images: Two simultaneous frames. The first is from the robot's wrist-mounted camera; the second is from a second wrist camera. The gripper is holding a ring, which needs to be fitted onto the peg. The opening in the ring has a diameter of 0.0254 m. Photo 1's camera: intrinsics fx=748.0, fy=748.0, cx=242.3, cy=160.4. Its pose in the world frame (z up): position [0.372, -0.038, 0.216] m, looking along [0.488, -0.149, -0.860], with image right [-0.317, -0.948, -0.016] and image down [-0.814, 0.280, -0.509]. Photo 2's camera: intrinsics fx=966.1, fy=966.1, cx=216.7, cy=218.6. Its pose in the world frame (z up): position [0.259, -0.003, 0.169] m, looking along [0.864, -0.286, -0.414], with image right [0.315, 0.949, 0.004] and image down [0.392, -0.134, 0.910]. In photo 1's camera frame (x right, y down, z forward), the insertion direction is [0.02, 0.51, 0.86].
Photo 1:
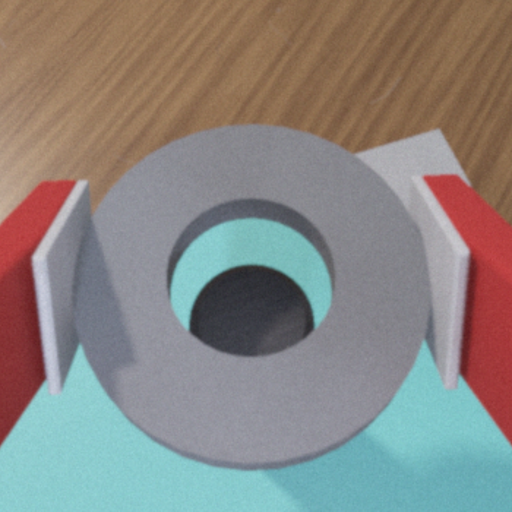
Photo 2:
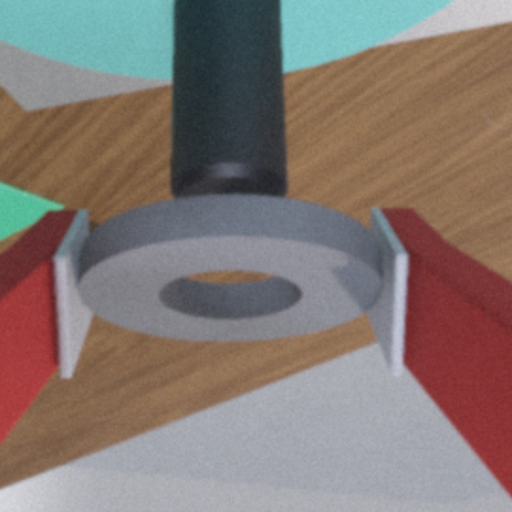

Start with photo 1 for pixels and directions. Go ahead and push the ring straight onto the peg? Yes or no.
Yes. It's lined up and straight, so slide it straight on.
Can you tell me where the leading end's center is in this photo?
[251, 290]
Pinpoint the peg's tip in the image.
[251, 319]
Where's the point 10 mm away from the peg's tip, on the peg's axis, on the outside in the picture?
[251, 298]
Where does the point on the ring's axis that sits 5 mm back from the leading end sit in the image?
[250, 278]
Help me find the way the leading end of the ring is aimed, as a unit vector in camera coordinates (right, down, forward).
[0.02, 0.51, 0.86]
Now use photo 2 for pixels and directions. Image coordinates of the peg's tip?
[229, 199]
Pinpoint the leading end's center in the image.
[229, 258]
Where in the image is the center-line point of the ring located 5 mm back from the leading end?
[230, 284]
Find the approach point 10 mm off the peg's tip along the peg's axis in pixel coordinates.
[229, 249]
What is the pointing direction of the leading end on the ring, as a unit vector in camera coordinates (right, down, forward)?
[0.00, -0.91, 0.41]
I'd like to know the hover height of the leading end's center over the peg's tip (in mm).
11.4
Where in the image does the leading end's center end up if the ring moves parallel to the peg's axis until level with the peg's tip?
[229, 201]
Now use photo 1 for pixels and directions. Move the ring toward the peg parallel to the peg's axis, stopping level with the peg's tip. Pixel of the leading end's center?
[251, 314]
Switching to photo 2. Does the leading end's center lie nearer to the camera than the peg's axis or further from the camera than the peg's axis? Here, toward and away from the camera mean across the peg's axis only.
further
